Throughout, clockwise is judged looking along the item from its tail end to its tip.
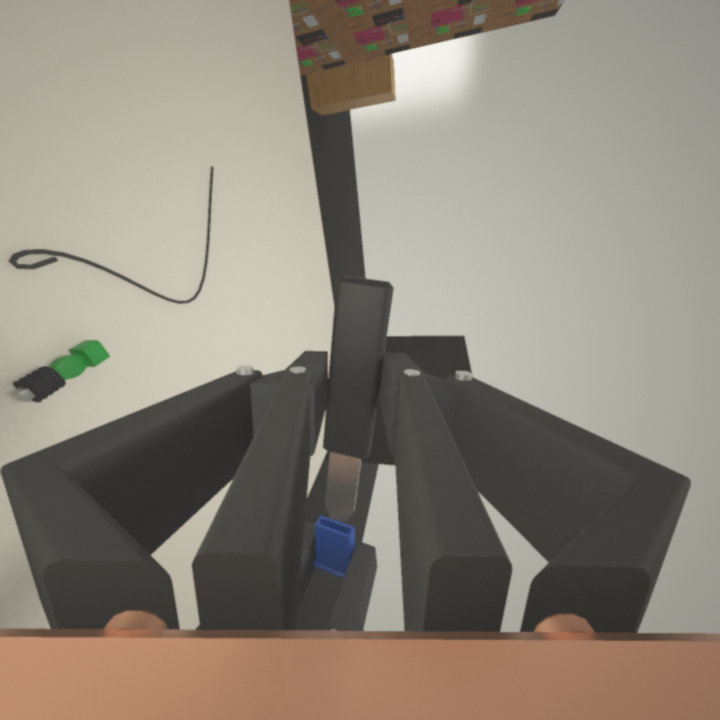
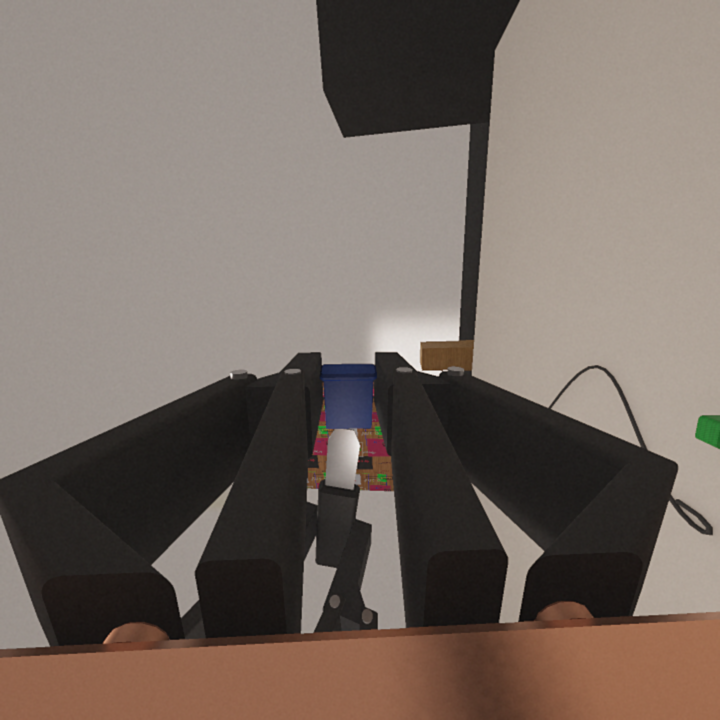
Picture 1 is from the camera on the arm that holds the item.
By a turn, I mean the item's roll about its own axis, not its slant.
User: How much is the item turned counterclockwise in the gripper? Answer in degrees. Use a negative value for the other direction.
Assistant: -13
